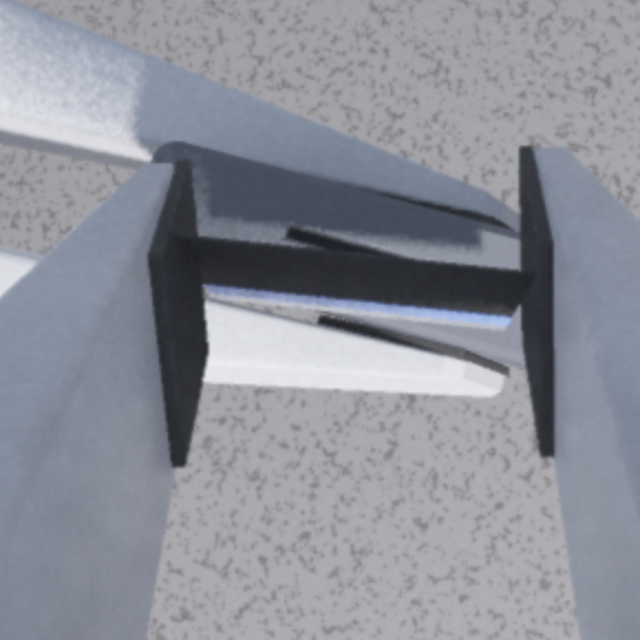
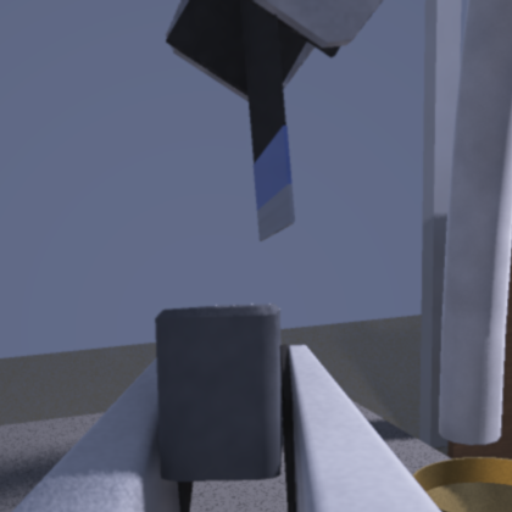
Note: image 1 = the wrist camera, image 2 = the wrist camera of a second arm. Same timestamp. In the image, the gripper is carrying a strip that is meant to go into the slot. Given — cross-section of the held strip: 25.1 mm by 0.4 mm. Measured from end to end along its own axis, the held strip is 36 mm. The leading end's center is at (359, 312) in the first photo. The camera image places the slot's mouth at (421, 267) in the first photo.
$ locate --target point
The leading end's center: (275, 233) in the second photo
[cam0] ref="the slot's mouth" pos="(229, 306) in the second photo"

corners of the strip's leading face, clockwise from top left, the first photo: (223, 294), (496, 324), (496, 329), (223, 299)
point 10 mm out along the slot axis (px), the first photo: (421, 257)

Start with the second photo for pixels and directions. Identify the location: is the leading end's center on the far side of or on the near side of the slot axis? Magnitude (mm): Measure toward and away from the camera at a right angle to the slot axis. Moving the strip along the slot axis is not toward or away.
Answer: near side, 4 mm

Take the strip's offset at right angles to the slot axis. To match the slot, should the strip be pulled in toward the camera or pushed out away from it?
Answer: Pushed out

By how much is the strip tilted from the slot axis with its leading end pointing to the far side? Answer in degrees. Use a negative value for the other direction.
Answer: 0
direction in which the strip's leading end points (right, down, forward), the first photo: [0.07, 0.23, 0.97]

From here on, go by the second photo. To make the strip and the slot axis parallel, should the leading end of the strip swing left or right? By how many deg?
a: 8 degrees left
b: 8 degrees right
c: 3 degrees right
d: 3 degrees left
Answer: d
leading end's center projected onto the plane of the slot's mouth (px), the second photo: (277, 304)
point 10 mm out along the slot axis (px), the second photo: (227, 224)

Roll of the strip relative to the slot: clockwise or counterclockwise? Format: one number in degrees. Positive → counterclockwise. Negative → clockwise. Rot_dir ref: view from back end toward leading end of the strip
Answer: +9

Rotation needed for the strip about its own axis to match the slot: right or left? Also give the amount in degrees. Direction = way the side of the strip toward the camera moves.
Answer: left, 9 degrees
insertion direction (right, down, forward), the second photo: [0.03, 1.00, 0.03]
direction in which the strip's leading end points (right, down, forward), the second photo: [0.09, 1.00, 0.03]

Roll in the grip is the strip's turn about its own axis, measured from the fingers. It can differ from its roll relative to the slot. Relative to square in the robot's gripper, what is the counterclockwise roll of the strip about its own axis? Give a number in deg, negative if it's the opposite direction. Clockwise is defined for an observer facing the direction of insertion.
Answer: -8
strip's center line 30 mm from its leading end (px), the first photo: (347, 265)
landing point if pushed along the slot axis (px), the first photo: (362, 317)
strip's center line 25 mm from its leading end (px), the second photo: (257, 19)
